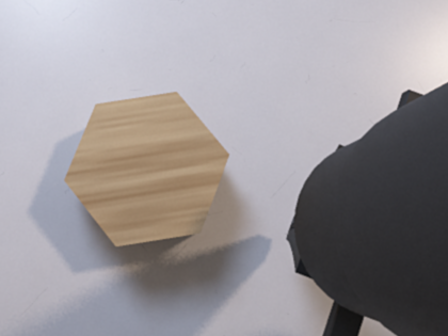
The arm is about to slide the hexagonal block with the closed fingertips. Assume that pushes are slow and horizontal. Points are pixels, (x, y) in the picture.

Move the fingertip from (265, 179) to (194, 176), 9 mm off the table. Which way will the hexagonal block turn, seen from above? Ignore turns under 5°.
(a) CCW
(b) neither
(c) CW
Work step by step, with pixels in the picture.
In the picture, it goes mostly left.
The center of mass is at (148, 171).
The push's line passes through the center of mass.
Pushing left, through the center of mass, slides it with almost no turn.
Answer: b
